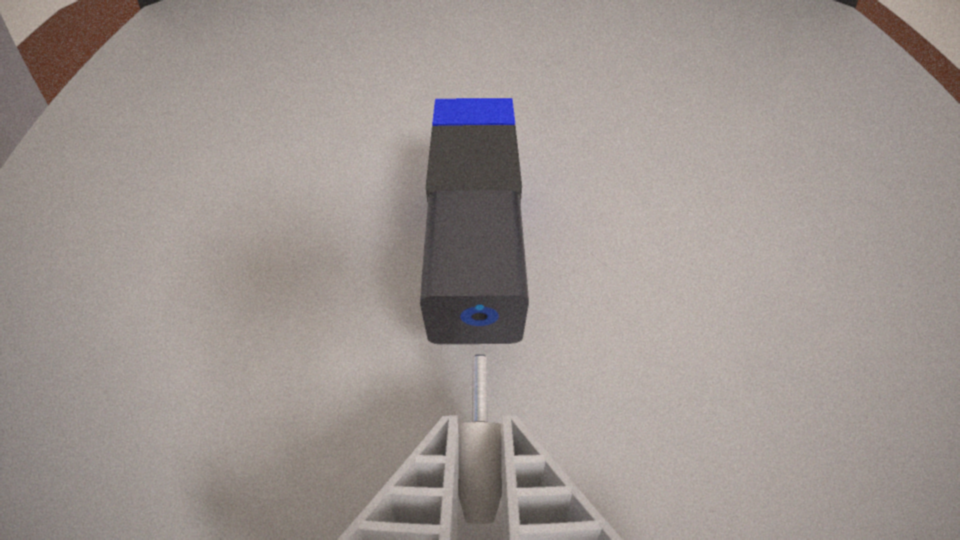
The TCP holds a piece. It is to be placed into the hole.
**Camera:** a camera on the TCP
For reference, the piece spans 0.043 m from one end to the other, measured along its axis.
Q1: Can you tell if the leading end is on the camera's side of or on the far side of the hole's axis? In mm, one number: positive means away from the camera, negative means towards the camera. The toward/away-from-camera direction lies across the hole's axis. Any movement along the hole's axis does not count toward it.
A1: +2.6
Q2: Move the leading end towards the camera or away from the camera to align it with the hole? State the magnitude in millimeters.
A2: Towards, 2.6 mm
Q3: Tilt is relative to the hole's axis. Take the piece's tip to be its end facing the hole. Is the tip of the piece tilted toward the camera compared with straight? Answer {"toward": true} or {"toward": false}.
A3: {"toward": true}
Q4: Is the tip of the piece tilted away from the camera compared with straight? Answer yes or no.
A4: no
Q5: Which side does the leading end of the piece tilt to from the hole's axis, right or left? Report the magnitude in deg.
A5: Right, 1 deg
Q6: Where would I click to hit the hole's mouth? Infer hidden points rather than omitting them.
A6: [479, 316]
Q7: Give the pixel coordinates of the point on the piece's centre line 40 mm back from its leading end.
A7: [480, 510]
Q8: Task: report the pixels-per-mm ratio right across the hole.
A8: 3.7
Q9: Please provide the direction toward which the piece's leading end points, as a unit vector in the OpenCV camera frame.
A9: [0.00, -0.91, 0.41]
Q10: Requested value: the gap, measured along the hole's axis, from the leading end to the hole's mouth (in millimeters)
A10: 10.3 mm
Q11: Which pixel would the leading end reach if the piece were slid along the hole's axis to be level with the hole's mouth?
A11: [479, 321]
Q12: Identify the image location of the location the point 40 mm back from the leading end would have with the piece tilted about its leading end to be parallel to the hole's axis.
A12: [481, 510]
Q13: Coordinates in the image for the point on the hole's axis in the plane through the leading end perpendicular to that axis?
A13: [479, 351]
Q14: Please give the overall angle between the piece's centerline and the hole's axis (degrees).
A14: 12 deg
